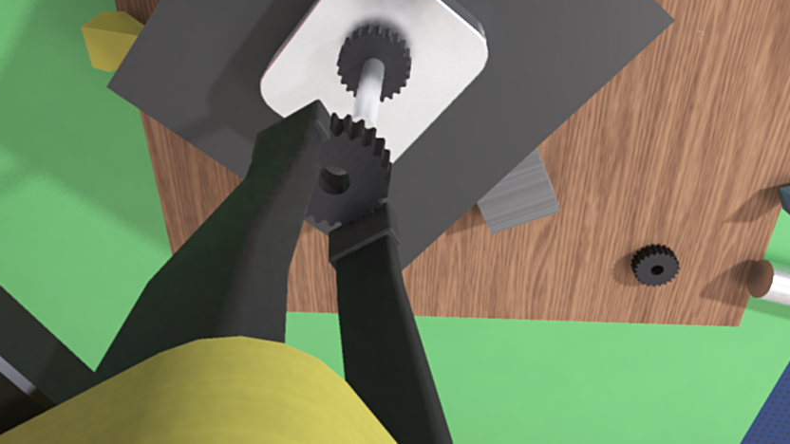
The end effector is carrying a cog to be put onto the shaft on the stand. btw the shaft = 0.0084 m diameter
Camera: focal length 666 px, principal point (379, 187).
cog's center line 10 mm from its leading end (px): (333, 180)
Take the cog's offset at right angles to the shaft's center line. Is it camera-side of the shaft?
Yes.
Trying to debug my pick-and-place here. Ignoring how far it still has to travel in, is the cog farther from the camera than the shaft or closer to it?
Closer
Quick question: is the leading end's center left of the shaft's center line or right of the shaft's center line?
left
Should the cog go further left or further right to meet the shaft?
right
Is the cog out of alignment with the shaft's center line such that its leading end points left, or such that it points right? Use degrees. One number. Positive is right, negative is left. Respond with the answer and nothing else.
0
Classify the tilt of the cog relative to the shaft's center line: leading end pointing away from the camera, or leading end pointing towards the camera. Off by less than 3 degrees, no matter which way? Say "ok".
ok
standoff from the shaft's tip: 35.6 mm
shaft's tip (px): (361, 128)
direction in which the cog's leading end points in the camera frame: [0.07, -0.52, 0.85]
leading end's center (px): (338, 161)
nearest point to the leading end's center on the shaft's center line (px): (350, 185)
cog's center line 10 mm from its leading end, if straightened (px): (333, 180)
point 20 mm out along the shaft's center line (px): (355, 158)
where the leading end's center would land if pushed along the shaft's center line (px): (352, 106)
